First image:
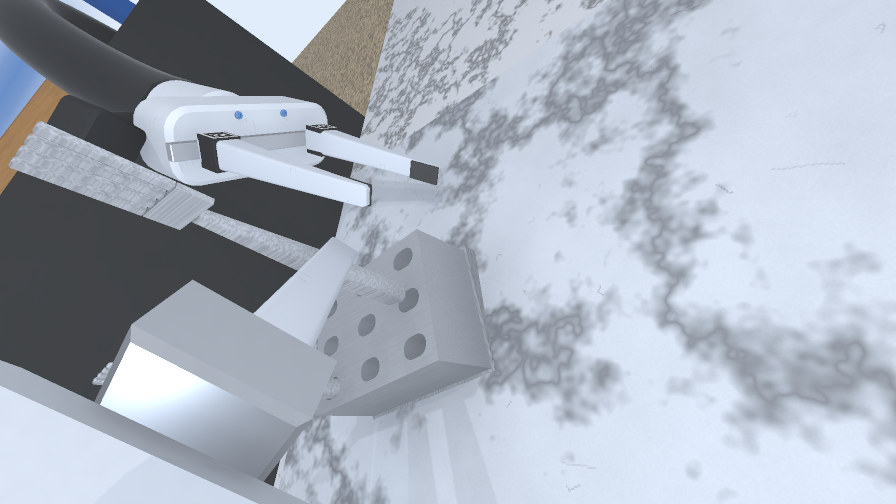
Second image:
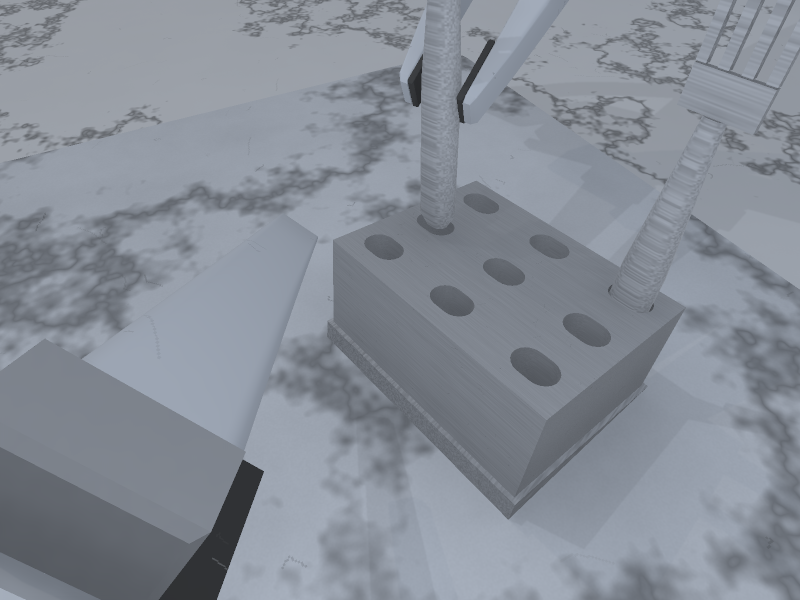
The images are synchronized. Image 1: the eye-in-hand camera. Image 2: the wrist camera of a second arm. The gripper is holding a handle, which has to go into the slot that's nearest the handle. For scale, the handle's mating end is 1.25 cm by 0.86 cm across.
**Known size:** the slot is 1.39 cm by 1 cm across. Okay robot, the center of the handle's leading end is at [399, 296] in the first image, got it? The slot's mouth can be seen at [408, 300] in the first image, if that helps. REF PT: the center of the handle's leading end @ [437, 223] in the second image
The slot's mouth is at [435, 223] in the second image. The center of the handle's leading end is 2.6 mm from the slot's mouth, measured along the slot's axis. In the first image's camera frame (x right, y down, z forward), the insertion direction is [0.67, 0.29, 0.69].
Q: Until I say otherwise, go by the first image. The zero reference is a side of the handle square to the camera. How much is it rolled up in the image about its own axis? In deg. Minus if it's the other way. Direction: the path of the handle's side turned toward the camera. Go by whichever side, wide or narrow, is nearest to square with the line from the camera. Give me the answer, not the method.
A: 35
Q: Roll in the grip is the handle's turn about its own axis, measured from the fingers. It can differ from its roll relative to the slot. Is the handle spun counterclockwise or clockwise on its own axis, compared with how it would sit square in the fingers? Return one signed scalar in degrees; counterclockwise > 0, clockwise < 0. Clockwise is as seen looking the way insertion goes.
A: -25
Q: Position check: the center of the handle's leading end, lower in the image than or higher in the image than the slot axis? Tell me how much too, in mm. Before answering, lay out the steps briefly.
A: Leading end at [399, 296], slot at [408, 300]
Gap along the axis ≈ 2.6 mm
Pushed straight in, it lands at [403, 298]
Its miss has a component of 0.8 px up in the image
Scale that way ≈ 2.17 px/mm
Offset = 0.8 / 2.17 = 0.4 mm
=> Higher, 0.4 mm
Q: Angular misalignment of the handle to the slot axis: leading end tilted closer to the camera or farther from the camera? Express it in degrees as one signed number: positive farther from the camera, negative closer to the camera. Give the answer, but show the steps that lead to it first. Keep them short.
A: If it were straight, the handle would be seen about 51° from end-on
It's seen about 45° from end-on
Its back end leans 51 - 45 = 6° closer to the camera, so its leading end points farther from the camera
=> 6
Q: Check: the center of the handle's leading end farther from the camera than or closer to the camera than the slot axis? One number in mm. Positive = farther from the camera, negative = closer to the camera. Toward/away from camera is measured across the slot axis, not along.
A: 3.7
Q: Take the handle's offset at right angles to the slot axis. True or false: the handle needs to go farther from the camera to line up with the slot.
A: False
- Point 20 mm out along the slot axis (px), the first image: [373, 290]
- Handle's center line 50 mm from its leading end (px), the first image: [310, 261]
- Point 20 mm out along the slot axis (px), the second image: [442, 170]
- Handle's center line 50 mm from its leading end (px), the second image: [441, 62]
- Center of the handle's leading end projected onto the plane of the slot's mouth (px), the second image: [436, 230]
